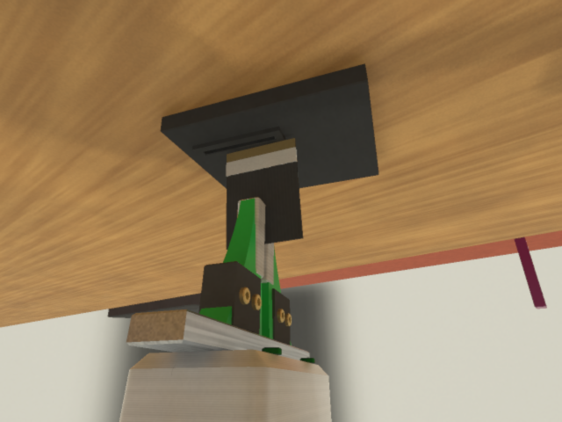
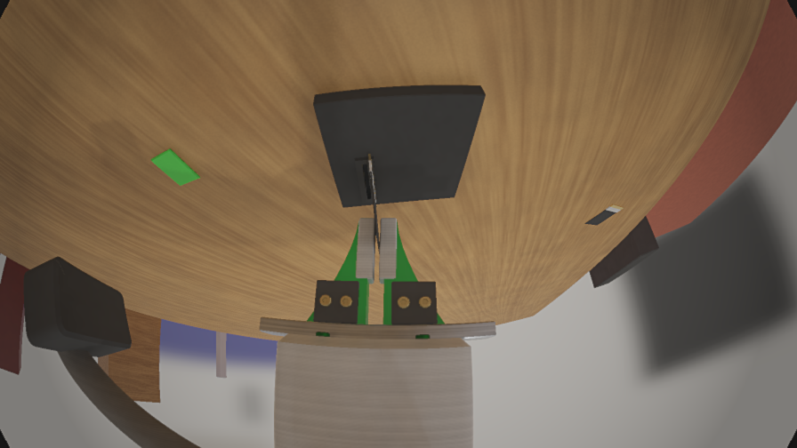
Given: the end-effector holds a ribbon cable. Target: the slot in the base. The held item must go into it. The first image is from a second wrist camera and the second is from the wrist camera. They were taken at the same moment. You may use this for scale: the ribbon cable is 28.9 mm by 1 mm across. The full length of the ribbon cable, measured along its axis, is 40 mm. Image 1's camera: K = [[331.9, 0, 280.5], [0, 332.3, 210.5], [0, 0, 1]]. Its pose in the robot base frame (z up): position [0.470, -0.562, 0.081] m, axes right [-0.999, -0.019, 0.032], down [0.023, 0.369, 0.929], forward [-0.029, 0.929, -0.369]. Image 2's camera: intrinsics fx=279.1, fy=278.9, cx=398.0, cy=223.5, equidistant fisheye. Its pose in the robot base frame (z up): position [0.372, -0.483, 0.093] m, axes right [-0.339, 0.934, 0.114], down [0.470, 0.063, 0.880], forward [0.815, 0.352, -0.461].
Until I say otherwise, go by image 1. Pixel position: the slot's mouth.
(238, 146)
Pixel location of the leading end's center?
(259, 147)
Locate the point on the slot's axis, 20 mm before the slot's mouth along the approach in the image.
(237, 192)
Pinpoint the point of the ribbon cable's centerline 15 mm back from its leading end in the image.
(261, 181)
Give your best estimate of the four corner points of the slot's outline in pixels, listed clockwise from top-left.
(203, 152), (273, 136), (275, 139), (206, 154)
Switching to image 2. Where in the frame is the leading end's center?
(371, 174)
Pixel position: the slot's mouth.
(367, 183)
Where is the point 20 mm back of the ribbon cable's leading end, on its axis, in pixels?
(375, 208)
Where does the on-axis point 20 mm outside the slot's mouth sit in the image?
(369, 217)
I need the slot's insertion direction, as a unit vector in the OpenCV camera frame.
[-0.11, -0.88, 0.46]
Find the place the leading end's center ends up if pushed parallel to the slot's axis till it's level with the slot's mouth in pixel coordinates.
(371, 173)
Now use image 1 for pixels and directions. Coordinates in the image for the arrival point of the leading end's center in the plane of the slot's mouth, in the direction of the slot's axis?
(259, 146)
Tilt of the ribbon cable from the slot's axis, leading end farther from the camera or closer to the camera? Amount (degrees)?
0 degrees
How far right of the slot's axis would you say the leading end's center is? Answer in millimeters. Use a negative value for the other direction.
8
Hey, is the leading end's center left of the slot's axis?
no
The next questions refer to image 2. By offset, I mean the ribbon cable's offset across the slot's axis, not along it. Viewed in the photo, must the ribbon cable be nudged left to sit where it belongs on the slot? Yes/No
Yes
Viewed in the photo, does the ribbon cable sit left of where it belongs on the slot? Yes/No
No
